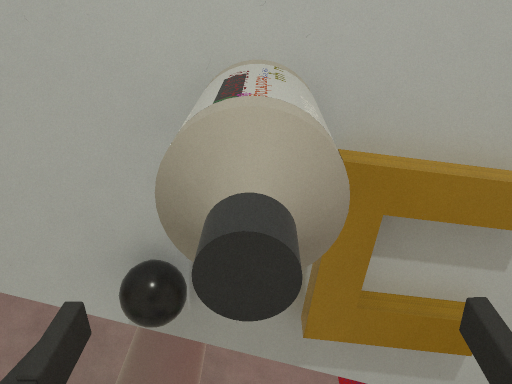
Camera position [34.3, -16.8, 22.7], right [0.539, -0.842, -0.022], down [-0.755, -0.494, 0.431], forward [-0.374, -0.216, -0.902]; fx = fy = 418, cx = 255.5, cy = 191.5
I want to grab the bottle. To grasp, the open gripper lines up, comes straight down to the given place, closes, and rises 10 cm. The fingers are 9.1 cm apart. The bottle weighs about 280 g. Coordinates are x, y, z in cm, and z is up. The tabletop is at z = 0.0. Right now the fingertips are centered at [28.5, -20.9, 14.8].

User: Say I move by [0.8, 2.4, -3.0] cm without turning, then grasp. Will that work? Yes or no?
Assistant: No

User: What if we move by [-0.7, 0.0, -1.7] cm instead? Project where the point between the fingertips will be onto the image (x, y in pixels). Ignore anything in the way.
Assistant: [258, 289]

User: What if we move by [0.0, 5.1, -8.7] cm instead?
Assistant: [164, 111]

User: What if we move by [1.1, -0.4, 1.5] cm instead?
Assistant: [321, 338]

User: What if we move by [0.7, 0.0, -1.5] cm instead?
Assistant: [286, 258]

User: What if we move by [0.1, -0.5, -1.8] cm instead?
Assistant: [287, 276]
